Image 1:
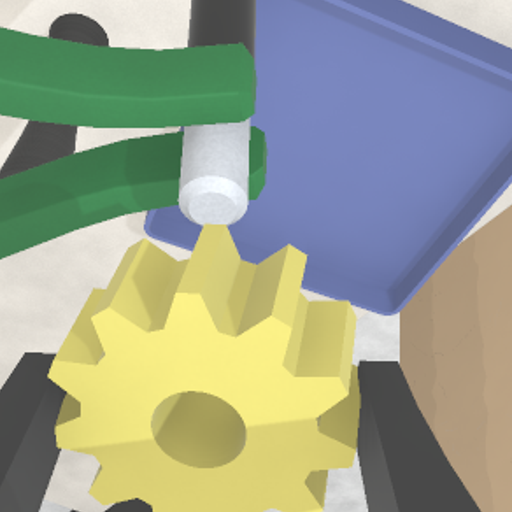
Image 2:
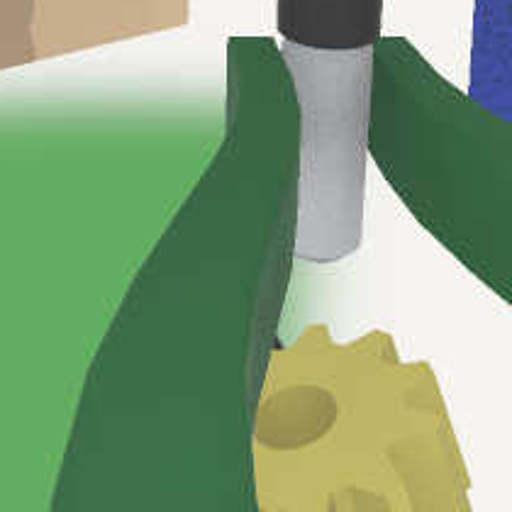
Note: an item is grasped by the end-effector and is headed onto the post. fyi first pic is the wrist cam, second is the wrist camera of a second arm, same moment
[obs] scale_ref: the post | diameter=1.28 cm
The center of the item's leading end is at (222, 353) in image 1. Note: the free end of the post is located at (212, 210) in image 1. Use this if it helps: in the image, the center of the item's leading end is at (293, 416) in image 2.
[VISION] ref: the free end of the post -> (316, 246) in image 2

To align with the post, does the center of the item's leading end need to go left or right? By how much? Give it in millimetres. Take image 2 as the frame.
right, 2 mm
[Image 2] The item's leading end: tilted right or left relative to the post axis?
left
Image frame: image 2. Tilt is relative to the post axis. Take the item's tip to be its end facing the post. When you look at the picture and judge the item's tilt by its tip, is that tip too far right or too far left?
The tip is too far left.
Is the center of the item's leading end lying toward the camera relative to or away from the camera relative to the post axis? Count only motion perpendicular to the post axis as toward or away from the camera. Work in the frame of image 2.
away
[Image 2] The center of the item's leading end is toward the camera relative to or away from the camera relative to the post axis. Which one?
away
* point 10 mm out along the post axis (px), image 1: (210, 250)
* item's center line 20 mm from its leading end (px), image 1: (199, 426)
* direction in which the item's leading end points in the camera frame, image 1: [0.13, -0.58, 0.80]
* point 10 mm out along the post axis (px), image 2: (313, 305)
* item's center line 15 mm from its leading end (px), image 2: (322, 496)
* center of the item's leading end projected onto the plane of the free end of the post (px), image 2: (302, 236)
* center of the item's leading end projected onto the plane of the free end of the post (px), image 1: (228, 215)
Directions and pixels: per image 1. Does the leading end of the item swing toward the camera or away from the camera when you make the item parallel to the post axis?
toward
